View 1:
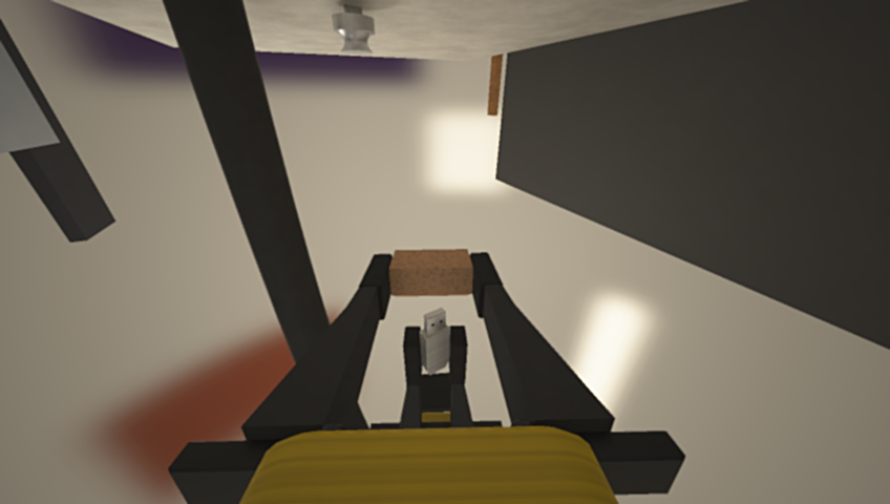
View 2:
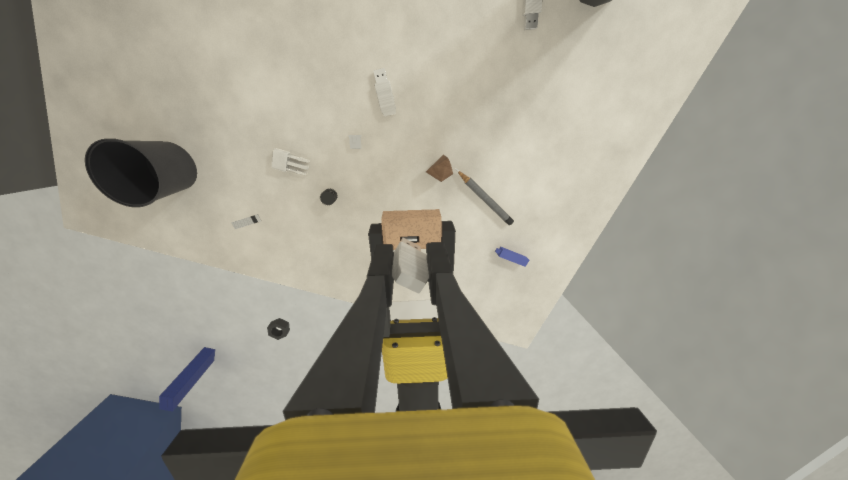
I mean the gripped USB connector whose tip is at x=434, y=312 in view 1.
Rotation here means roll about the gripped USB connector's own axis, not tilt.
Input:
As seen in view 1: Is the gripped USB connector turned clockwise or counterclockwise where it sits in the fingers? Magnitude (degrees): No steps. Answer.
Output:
Counterclockwise, 31°
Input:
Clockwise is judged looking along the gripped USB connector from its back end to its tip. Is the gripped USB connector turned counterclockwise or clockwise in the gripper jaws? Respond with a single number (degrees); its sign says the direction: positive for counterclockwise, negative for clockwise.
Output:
-31
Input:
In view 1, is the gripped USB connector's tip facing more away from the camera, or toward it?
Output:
Toward
